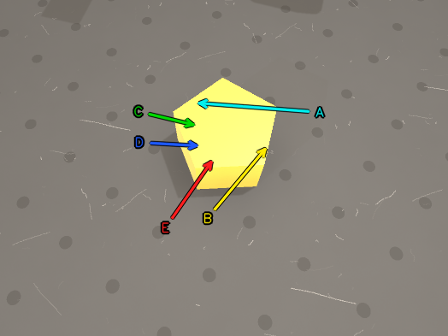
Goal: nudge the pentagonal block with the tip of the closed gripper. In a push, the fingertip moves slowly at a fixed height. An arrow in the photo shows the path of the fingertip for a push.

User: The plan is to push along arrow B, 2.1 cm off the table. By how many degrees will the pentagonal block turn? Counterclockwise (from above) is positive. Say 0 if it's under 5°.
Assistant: 36
